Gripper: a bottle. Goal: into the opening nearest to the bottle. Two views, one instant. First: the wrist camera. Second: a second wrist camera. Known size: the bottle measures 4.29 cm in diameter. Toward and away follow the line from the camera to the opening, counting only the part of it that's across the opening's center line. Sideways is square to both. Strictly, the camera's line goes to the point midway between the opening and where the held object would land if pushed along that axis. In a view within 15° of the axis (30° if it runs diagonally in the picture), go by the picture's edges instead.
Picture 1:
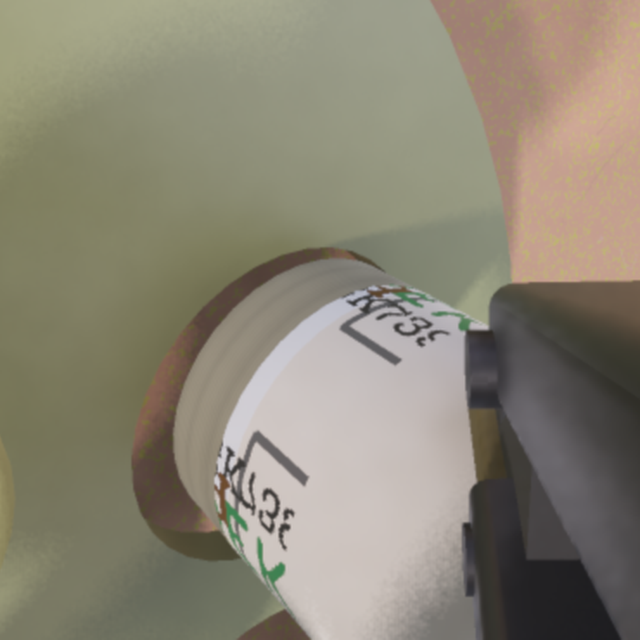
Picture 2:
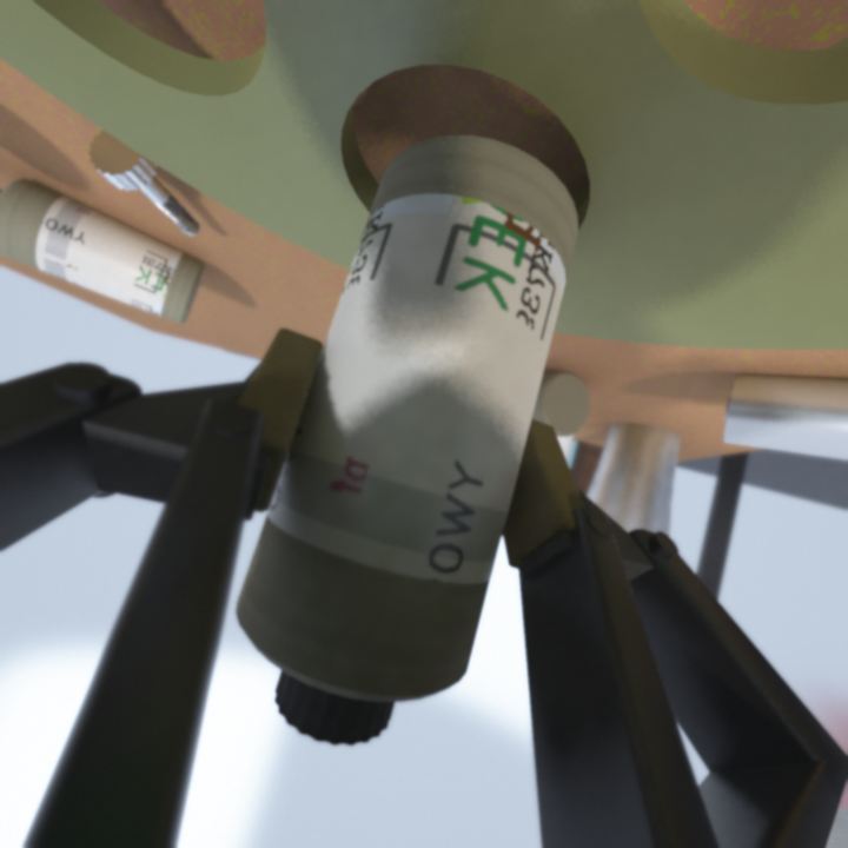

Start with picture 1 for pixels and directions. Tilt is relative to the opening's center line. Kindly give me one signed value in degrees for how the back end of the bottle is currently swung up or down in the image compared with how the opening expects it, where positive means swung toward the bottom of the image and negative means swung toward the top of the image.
+2°
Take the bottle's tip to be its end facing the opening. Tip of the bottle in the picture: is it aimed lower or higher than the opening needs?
higher
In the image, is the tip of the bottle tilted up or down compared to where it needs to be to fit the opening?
up
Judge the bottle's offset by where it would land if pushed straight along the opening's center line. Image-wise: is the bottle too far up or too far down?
Too far up
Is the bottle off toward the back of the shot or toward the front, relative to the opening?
Toward the front
